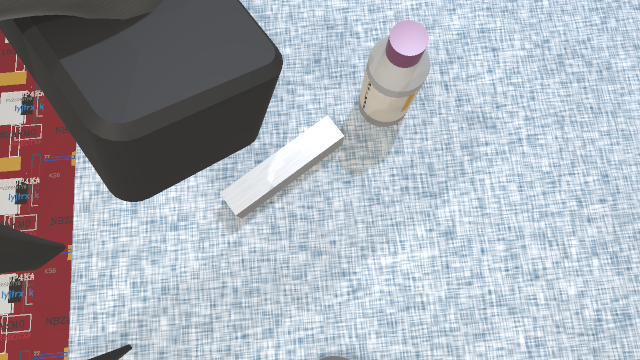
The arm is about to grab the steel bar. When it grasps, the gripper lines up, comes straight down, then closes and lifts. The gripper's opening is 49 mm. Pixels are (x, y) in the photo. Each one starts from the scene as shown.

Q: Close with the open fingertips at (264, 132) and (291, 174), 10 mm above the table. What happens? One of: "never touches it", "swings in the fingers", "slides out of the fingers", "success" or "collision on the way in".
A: collision on the way in

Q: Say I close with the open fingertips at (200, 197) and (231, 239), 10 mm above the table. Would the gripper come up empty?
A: Yes.

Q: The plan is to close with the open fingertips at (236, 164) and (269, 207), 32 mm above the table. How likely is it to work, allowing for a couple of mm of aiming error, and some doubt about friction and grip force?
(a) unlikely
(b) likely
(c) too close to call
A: a

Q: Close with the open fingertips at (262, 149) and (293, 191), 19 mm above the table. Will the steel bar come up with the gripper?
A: Yes

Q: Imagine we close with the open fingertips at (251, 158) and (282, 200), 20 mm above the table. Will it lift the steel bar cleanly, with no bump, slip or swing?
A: Yes

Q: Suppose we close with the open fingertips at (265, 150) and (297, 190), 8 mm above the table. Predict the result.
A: It's held firmly, and lifts cleanly.

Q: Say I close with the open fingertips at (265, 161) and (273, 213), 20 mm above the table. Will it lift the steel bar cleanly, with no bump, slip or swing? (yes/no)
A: no
